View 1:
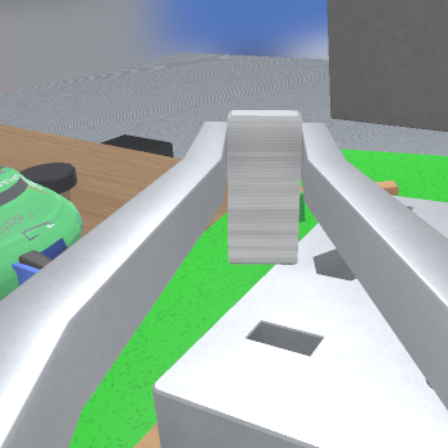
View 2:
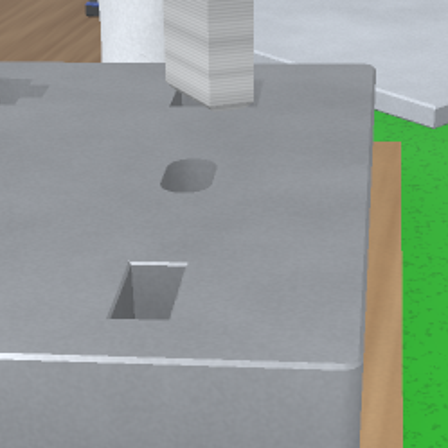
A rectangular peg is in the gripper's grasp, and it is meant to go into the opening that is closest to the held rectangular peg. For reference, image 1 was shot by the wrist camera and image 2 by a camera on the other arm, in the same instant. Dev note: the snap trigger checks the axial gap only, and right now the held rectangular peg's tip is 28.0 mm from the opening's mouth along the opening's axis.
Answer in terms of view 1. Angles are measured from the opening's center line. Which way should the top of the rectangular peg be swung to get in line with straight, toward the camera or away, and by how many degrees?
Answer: Away from the camera, 2°
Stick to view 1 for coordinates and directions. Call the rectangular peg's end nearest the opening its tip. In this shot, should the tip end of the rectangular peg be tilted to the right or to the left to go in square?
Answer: It should be tilted to the right.
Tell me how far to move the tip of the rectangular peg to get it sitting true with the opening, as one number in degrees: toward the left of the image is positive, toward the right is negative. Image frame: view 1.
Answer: -4°
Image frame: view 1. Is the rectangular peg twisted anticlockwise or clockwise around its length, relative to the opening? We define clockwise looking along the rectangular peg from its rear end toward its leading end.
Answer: Anticlockwise
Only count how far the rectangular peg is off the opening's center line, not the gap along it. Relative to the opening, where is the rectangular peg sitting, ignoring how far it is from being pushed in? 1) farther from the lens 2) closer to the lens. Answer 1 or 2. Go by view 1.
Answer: 2
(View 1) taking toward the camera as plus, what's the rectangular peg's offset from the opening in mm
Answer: +9 mm
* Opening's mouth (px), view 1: (284, 337)
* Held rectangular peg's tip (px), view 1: (262, 259)
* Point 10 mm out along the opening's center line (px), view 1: (282, 304)
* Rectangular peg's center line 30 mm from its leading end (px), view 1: (264, 141)
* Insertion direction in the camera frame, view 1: [0.07, 0.95, 0.30]
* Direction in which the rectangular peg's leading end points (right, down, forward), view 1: [0.00, 0.94, 0.34]
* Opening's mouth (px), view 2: (149, 289)
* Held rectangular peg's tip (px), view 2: (208, 98)
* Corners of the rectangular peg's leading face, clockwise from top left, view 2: (174, 89), (203, 86), (244, 108), (213, 111)
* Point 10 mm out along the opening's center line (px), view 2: (145, 225)
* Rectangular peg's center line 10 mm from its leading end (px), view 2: (207, 20)
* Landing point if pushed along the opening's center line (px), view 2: (213, 289)
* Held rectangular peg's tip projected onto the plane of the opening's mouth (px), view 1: (269, 358)
